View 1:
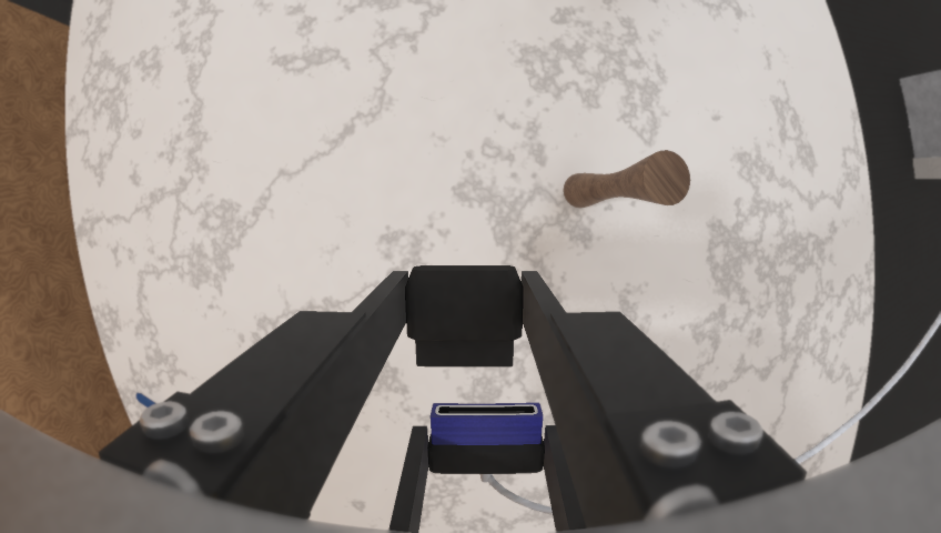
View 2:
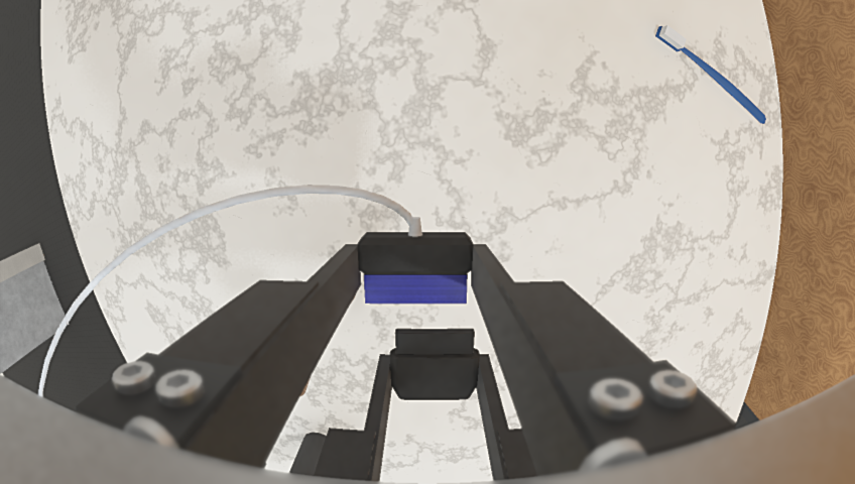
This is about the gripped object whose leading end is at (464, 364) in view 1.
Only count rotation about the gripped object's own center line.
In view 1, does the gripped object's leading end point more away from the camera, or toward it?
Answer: away
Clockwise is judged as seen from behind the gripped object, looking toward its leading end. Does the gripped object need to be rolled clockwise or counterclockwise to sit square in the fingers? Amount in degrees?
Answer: 0°
